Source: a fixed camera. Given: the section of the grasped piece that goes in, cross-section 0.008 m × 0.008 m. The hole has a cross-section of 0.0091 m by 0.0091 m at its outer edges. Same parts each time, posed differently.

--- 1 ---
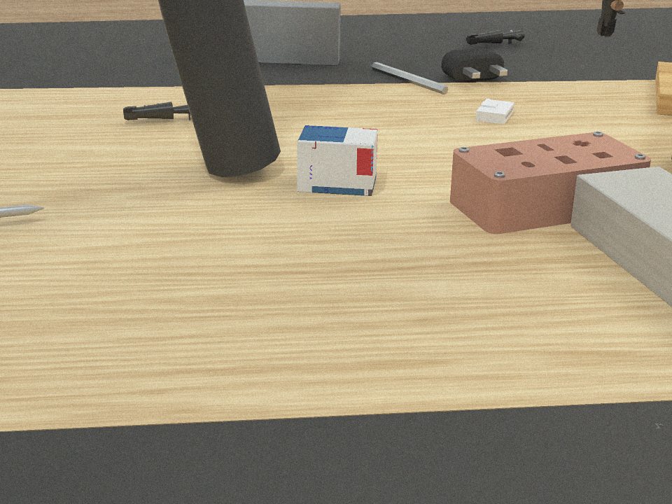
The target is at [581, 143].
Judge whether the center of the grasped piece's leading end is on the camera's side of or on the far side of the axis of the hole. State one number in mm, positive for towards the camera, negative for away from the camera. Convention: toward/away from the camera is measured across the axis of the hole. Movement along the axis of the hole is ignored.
0.8
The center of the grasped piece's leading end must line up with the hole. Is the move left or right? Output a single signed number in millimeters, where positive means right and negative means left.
-4.6
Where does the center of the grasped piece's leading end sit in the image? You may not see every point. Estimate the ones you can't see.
[604, 34]
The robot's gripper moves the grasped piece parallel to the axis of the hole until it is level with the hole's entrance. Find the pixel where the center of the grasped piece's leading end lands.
[590, 144]

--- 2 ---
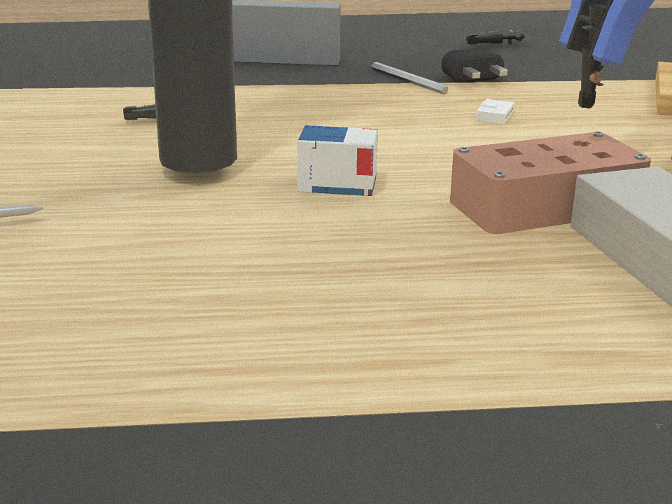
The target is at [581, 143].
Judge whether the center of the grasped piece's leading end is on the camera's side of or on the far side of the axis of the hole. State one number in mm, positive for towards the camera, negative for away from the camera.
0.0
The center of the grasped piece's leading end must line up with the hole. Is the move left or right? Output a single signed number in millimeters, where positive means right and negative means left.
0.0
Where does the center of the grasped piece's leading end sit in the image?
[585, 106]
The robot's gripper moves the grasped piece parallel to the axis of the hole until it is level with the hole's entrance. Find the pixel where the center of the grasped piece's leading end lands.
[581, 143]

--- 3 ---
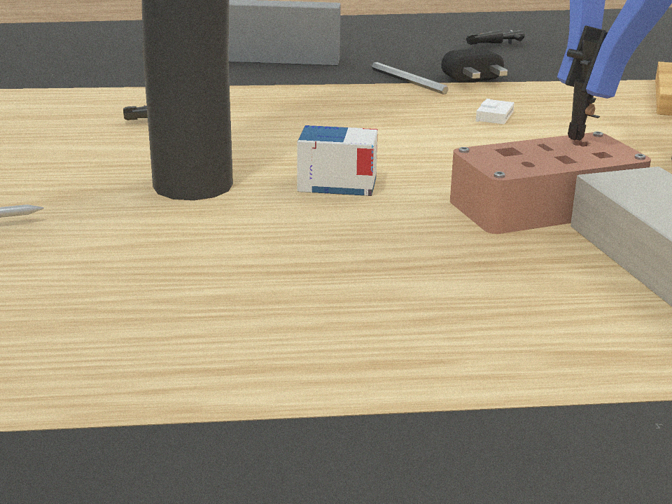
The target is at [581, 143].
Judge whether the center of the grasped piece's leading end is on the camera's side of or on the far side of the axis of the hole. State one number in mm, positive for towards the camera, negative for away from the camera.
-1.5
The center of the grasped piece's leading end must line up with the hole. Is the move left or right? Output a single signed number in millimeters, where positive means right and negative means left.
3.4
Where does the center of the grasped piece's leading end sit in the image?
[575, 138]
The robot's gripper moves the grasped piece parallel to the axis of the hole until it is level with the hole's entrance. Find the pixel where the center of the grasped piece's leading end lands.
[574, 141]

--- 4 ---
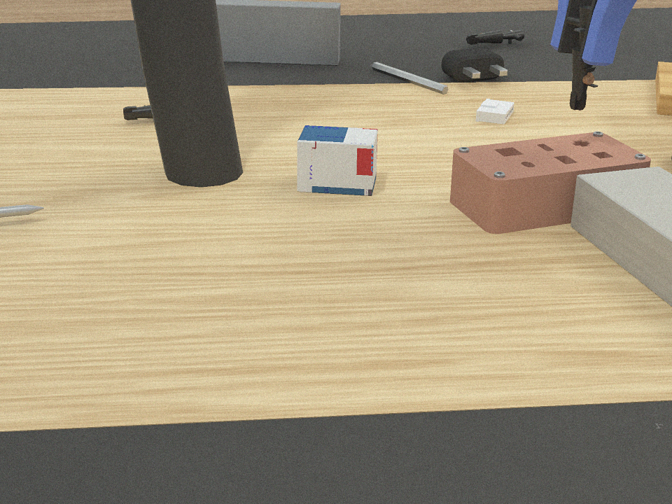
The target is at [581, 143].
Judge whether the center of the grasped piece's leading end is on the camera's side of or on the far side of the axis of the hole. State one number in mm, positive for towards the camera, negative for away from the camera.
3.4
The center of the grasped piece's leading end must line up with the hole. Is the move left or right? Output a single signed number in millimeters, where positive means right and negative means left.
4.3
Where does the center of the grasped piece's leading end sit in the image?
[577, 108]
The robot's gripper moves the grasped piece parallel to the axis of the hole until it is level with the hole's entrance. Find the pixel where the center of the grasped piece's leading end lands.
[572, 144]

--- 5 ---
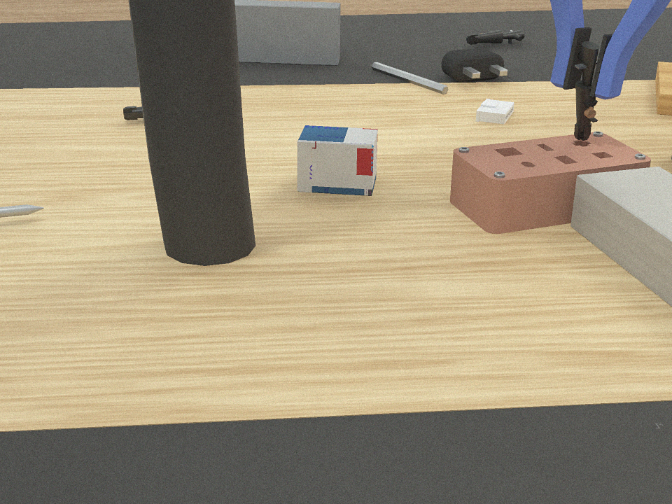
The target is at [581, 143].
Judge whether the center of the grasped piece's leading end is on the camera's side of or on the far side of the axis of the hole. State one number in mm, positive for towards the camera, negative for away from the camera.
-2.9
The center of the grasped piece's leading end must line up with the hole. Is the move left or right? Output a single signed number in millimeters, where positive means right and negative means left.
0.0
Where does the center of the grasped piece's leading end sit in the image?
[581, 138]
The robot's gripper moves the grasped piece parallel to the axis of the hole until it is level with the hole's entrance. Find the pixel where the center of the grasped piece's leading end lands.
[581, 141]

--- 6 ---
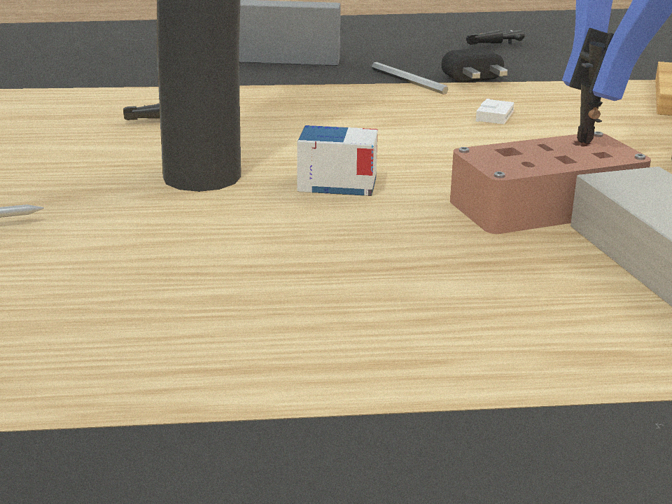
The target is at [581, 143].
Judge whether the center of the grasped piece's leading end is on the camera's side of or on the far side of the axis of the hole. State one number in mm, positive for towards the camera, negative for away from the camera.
-1.2
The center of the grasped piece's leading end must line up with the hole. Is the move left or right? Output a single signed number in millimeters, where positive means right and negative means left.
-1.6
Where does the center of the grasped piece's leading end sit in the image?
[584, 141]
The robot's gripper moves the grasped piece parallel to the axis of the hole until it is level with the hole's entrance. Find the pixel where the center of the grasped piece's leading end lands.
[584, 142]

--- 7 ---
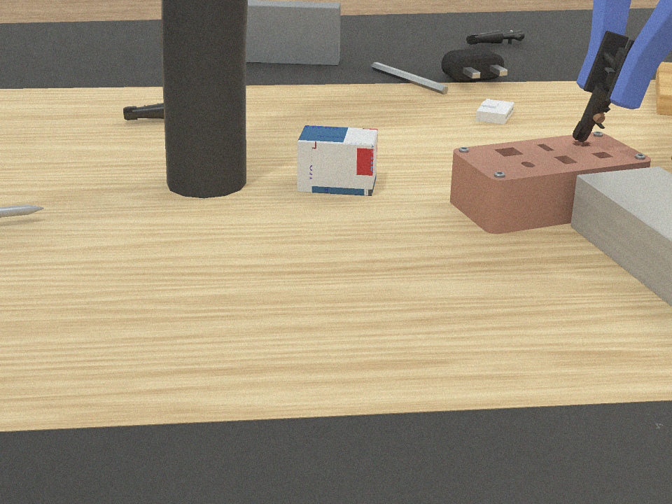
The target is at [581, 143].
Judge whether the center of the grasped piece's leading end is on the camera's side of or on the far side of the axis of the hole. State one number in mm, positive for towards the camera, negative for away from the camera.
4.0
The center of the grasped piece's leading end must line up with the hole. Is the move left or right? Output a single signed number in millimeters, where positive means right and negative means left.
1.8
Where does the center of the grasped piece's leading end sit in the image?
[578, 138]
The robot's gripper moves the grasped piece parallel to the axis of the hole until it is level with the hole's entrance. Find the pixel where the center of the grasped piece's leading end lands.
[577, 145]

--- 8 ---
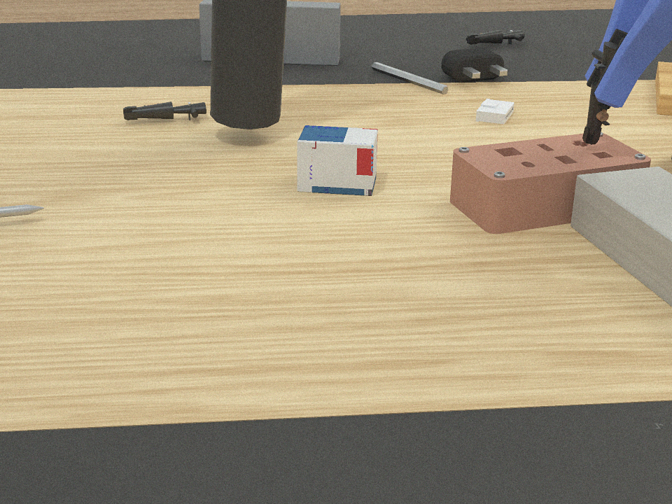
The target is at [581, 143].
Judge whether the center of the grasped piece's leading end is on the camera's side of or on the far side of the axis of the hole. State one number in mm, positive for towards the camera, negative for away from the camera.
9.9
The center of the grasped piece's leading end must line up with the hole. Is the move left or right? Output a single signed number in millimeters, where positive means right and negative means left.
-4.3
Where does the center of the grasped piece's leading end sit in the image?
[589, 142]
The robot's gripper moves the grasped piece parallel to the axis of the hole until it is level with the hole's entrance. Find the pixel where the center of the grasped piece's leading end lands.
[588, 150]
